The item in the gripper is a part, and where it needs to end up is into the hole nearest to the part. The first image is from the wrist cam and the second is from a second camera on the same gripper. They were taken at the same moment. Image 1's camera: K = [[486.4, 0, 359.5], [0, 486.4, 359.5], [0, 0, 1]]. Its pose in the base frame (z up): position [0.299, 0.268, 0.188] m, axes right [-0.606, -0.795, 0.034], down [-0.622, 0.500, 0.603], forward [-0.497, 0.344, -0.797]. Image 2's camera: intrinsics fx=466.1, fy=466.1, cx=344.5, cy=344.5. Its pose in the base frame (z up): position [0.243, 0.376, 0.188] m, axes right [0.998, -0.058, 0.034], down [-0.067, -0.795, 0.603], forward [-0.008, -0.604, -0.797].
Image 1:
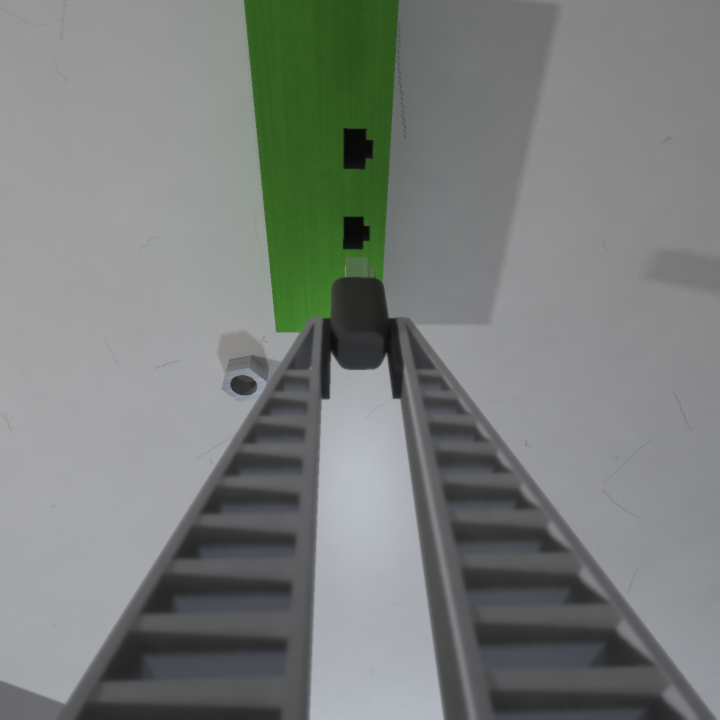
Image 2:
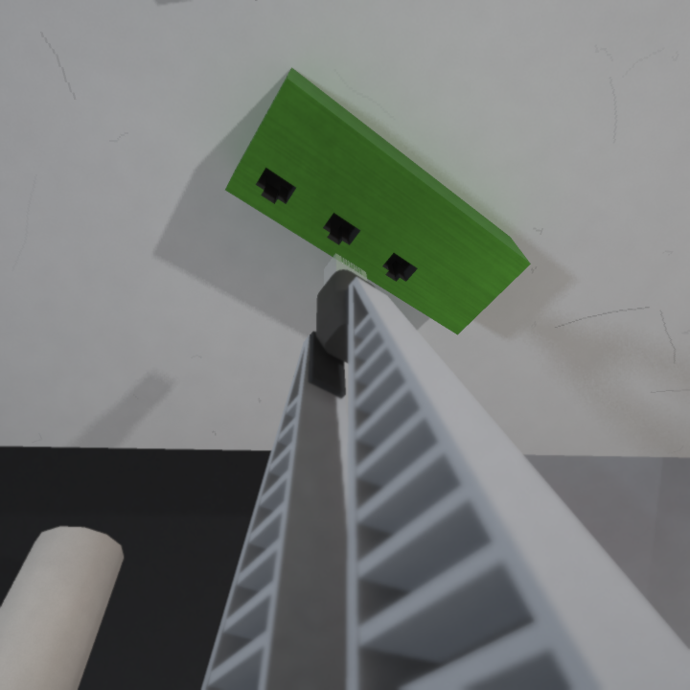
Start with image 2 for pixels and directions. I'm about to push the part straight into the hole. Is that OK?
Yes. It's lined up and straight, so slide it straight in.
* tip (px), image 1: [356, 274]
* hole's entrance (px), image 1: [353, 233]
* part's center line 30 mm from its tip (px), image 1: [359, 330]
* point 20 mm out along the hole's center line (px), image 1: [354, 258]
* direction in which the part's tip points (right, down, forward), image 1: [-0.03, -0.60, 0.80]
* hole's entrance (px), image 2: [341, 229]
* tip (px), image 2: [345, 270]
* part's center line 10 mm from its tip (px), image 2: [346, 286]
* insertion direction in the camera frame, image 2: [-0.03, -0.60, 0.80]
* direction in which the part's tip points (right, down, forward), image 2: [-0.03, -0.60, 0.80]
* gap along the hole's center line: 31.7 mm
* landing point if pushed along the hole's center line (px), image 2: [342, 229]
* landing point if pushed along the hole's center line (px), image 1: [353, 232]
